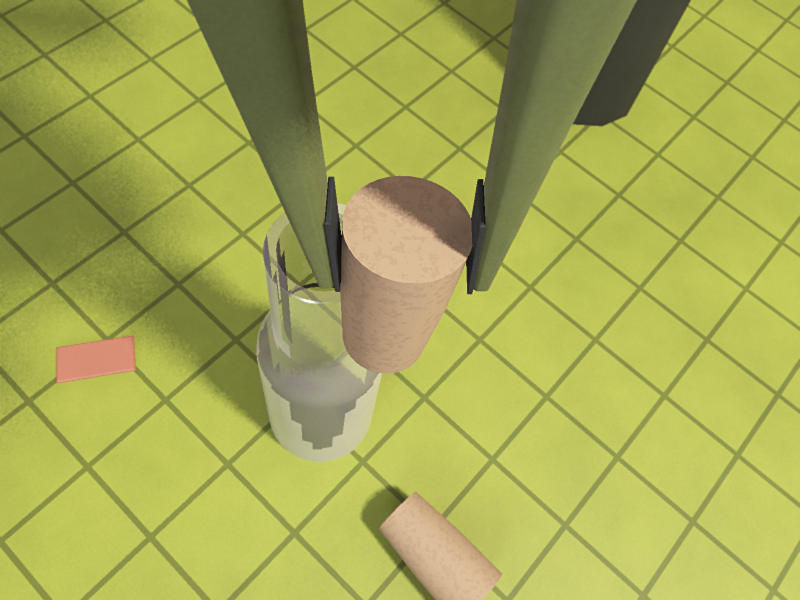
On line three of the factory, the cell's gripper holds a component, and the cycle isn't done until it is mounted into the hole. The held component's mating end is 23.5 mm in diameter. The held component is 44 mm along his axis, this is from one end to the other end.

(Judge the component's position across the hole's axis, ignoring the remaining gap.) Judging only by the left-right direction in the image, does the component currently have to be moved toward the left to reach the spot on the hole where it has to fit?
Yes

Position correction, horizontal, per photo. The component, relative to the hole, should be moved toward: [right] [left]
Left

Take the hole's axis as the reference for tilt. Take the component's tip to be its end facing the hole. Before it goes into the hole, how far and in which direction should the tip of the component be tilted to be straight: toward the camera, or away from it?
4° away from the camera

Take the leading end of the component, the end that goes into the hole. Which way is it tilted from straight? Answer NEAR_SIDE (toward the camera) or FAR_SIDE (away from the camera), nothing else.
NEAR_SIDE

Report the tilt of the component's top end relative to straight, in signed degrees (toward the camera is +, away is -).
-4°

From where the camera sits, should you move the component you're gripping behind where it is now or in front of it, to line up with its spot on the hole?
Behind

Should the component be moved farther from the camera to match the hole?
Yes
